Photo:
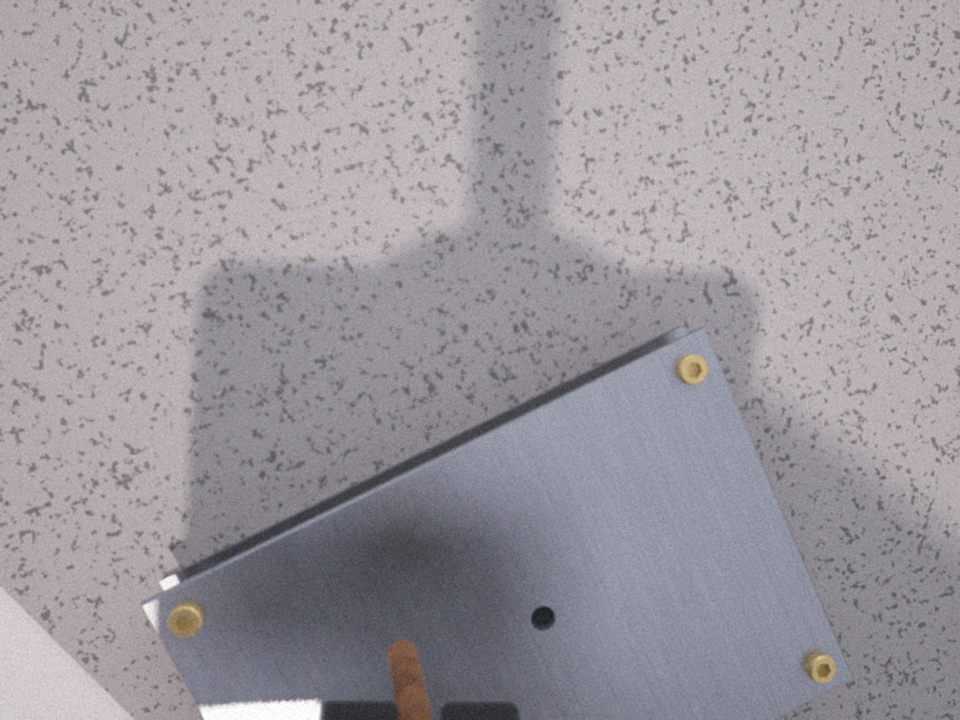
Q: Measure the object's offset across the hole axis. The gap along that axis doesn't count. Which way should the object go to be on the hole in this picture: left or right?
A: right
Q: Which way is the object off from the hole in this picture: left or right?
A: left
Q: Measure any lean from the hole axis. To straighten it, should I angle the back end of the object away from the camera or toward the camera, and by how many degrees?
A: Toward the camera, 3 degrees
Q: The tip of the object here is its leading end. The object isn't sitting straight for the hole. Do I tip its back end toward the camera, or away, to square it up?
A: Toward
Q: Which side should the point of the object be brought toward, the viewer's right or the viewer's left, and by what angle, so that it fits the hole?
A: The viewer's right, 4°
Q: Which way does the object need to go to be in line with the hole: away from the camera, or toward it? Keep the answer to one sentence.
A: It needs to go away from the camera.
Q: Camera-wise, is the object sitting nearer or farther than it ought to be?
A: nearer
